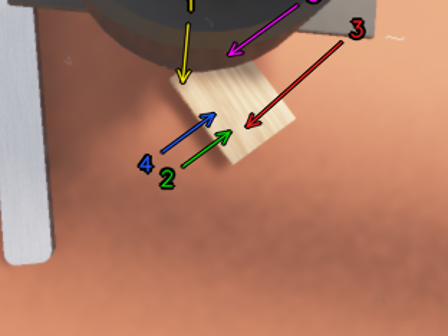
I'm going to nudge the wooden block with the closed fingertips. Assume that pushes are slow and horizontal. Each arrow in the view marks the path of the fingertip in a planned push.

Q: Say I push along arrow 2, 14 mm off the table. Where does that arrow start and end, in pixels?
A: From [183, 166] to [229, 132]

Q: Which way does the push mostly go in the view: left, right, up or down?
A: right

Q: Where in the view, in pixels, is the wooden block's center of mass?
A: [230, 99]

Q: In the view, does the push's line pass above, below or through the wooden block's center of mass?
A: Below it

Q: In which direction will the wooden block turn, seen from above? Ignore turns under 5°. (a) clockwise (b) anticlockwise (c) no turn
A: b
